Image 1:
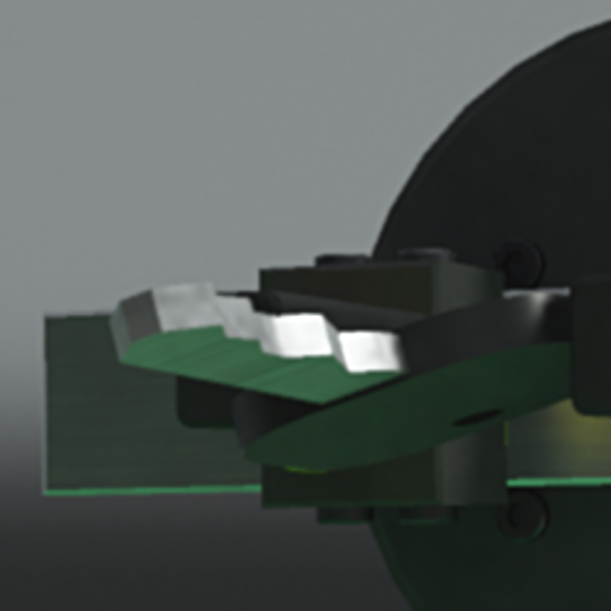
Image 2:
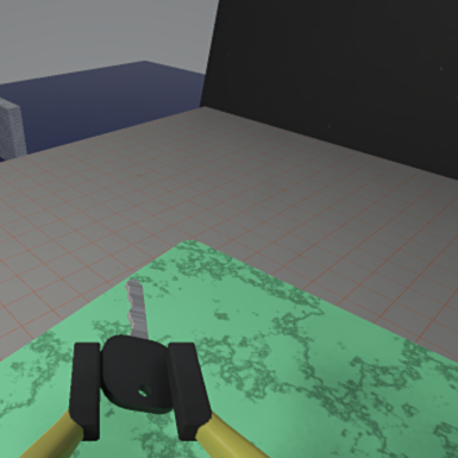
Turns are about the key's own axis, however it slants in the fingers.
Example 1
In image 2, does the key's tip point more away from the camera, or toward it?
Away
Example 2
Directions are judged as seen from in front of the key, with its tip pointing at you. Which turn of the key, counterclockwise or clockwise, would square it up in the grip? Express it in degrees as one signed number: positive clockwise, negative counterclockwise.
17
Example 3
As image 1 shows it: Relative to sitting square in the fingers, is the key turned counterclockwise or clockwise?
Counterclockwise
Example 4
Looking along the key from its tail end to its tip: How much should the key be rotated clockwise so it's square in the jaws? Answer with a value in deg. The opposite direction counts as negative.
-17
